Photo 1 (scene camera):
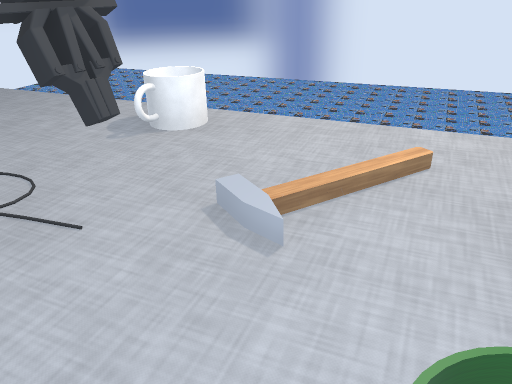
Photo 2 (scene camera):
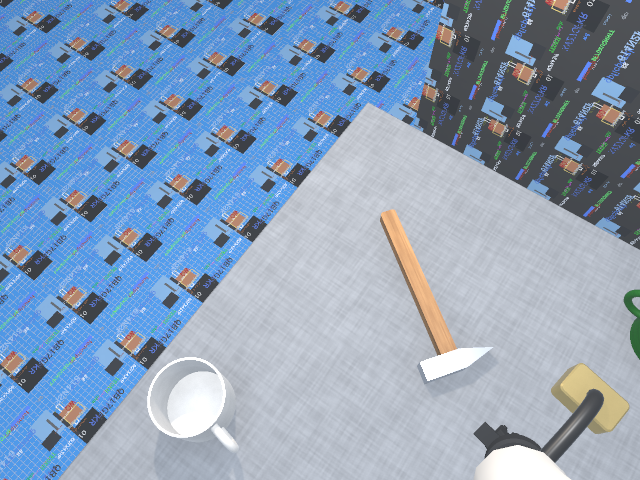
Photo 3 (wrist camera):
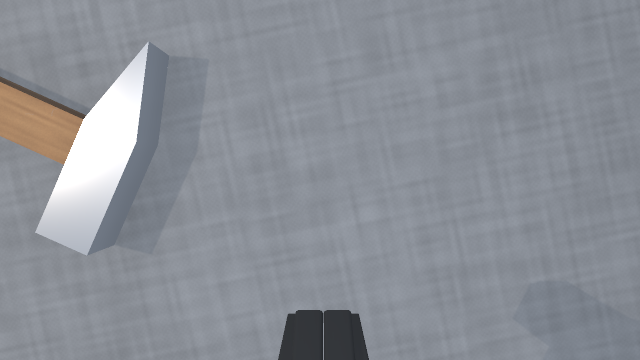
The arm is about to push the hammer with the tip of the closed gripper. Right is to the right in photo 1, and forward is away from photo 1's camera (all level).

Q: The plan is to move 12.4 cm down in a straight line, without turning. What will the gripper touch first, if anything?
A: The table
